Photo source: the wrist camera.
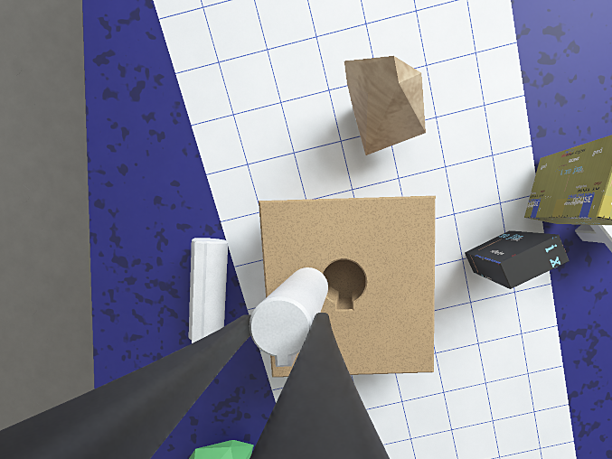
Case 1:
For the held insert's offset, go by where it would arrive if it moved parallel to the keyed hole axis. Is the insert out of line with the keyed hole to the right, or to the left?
left

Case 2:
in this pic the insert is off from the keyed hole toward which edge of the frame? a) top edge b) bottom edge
b
